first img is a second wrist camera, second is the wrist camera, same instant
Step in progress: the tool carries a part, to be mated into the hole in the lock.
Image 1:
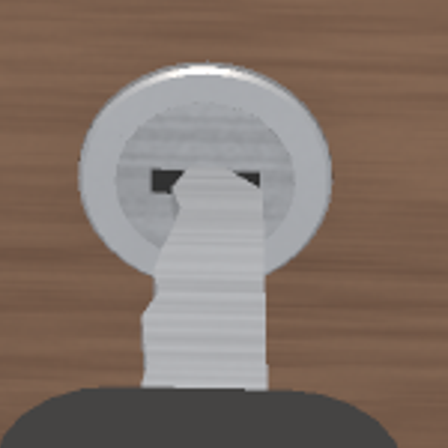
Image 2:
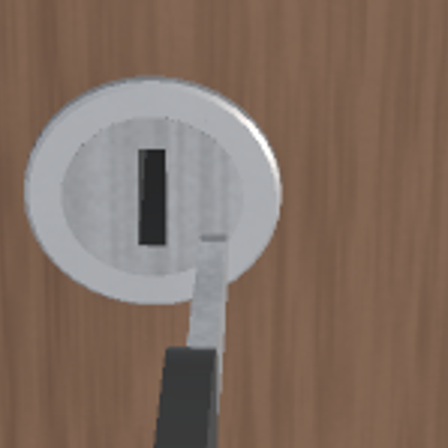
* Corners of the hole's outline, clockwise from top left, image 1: (150, 168), (260, 171), (259, 195), (150, 192)
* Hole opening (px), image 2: (152, 197)
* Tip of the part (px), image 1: (205, 177)
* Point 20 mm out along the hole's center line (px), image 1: (199, 326)
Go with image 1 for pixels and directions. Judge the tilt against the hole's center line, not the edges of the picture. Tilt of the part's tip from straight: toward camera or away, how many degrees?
Toward, 2.4°
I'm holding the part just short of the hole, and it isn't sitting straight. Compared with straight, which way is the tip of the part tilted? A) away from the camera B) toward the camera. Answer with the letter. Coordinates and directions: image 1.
B
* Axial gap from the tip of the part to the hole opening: 7.6 mm
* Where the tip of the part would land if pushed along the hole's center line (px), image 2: (214, 199)
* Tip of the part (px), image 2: (214, 249)
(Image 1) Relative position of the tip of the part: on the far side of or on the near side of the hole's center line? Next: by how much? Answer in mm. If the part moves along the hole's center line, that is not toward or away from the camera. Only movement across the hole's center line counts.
Near side, 5.1 mm
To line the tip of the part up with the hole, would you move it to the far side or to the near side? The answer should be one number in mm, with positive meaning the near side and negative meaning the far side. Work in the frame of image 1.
-5.1
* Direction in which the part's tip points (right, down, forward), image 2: [0.06, -0.36, 0.93]
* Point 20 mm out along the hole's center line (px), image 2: (143, 338)
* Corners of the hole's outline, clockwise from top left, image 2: (137, 148), (165, 149), (166, 245), (138, 245)
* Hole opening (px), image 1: (205, 182)
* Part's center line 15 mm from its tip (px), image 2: (204, 362)
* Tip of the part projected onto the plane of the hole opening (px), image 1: (207, 128)
